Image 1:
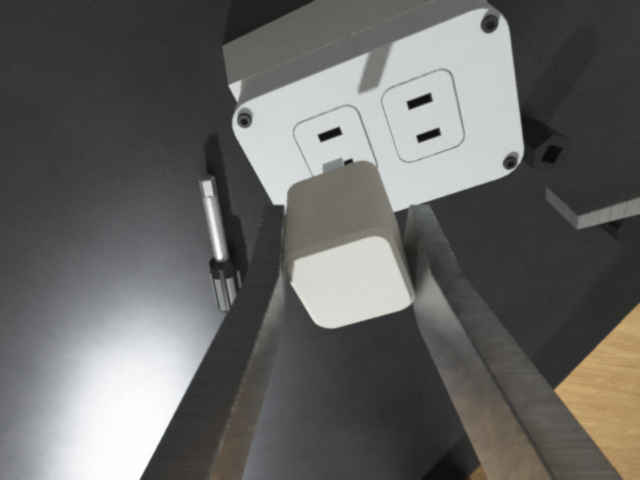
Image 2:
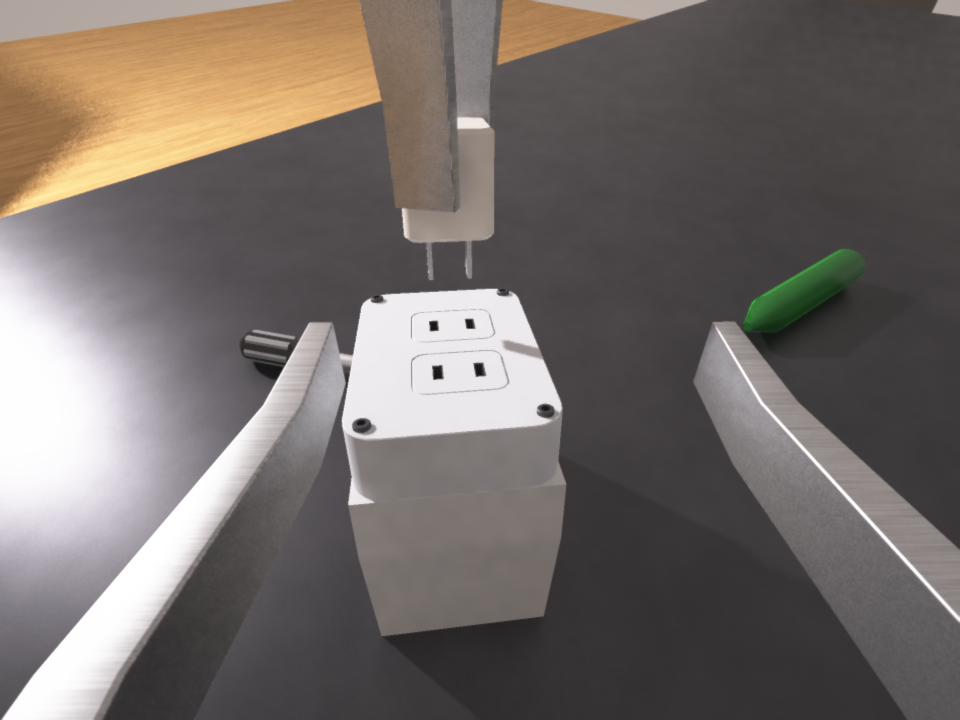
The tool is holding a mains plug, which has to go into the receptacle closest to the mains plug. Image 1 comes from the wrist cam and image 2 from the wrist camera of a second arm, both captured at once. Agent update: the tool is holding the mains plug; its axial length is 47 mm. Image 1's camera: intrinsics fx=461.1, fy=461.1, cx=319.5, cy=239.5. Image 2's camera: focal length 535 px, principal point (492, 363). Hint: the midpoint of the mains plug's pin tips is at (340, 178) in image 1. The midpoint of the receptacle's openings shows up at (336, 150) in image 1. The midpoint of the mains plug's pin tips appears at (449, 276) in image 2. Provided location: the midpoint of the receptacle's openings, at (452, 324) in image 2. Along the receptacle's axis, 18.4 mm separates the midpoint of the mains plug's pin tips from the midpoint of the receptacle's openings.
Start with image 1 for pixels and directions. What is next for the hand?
It's lined up and straight, so guide it straight in.
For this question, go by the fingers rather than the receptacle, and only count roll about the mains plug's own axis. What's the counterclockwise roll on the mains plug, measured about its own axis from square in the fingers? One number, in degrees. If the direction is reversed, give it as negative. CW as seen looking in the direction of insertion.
22
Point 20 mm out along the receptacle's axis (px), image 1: (339, 181)
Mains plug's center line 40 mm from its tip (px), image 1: (348, 266)
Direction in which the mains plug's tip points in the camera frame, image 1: [-0.02, -0.63, 0.78]
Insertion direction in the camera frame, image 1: [-0.02, -0.63, 0.78]
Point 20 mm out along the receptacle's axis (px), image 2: (449, 271)
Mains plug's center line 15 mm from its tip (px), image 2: (448, 231)
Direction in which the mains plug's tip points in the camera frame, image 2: [0.00, 0.85, 0.52]
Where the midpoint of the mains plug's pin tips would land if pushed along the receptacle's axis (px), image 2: (452, 324)
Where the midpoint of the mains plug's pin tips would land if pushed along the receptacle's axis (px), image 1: (337, 150)
